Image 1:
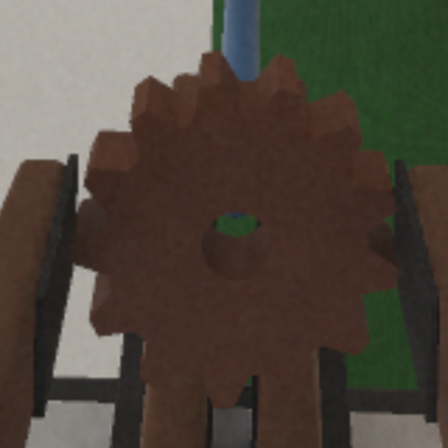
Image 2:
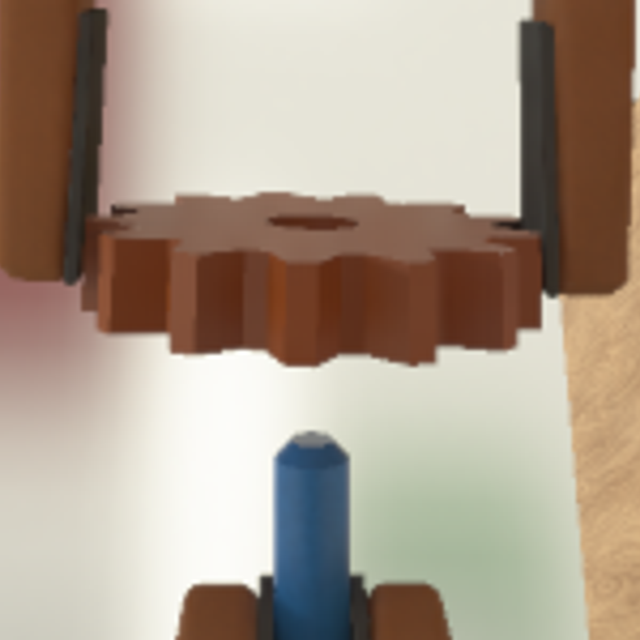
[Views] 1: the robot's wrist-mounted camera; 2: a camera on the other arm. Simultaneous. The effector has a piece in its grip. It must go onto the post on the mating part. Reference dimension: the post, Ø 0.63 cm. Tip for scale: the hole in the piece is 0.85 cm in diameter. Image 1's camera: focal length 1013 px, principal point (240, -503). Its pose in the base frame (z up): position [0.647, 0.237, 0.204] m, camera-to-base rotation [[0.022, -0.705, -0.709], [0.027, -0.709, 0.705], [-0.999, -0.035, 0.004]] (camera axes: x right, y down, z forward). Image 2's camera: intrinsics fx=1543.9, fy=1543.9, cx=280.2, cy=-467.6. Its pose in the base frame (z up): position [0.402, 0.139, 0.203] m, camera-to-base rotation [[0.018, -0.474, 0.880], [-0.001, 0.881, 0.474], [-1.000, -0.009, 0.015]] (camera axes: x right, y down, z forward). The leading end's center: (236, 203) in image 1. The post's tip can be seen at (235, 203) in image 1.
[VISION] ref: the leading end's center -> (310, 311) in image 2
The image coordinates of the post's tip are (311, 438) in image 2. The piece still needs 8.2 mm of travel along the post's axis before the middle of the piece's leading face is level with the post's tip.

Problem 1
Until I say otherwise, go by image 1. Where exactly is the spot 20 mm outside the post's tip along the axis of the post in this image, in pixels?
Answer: (232, 329)
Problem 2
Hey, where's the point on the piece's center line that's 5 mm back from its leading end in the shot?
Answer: (236, 232)
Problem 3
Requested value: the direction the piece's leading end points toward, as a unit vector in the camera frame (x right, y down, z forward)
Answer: [-0.01, -0.02, 1.00]
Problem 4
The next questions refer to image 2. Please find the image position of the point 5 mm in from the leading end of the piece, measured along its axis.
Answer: (312, 250)
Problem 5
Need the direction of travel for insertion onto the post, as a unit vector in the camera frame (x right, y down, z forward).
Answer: [0.00, 0.97, -0.24]
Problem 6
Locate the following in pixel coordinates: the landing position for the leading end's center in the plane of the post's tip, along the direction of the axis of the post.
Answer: (311, 414)
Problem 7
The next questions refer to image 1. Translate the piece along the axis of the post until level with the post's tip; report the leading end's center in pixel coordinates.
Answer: (237, 159)
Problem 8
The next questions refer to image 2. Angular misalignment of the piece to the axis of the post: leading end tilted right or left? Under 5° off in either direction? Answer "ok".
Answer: ok
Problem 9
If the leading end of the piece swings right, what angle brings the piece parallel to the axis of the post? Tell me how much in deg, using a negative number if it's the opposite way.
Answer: 1.4
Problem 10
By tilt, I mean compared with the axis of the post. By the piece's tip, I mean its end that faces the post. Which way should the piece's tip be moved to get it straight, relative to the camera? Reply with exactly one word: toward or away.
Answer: away
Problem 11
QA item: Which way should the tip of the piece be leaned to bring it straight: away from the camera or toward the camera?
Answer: The tip should be leaned 2.1° away from the camera.
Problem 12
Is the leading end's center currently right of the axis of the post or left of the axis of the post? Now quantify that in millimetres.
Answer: 0.0 mm
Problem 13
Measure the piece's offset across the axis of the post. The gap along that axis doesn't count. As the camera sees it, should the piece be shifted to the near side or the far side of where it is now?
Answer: the near side
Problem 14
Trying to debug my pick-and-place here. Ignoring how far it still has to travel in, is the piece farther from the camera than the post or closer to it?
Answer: Farther
